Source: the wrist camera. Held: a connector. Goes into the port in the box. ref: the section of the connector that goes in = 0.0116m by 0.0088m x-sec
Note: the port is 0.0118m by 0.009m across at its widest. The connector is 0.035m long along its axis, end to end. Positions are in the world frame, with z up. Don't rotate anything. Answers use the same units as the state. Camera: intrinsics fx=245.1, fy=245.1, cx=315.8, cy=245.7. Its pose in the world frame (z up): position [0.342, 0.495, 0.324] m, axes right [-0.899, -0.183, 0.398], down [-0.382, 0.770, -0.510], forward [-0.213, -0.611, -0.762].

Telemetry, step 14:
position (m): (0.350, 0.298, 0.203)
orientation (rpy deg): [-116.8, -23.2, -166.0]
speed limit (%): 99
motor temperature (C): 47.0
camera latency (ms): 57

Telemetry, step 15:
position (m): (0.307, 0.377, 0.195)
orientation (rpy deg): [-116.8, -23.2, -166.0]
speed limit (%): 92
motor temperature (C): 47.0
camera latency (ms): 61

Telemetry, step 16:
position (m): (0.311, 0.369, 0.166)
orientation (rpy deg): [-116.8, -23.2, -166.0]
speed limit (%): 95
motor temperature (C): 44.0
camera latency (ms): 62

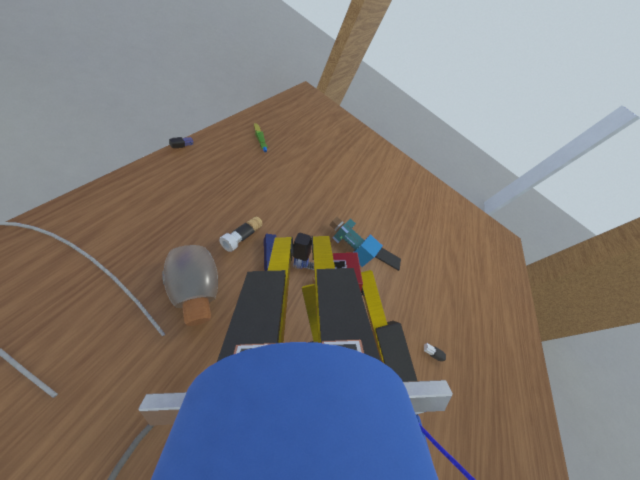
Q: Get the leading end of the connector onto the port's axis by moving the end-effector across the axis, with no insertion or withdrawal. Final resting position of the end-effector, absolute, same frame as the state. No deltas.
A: (0.280, 0.363, 0.180)

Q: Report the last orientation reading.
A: [-116.8, -23.2, -166.0]

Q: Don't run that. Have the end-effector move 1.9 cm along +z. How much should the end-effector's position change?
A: (0.000, 0.000, 0.019)
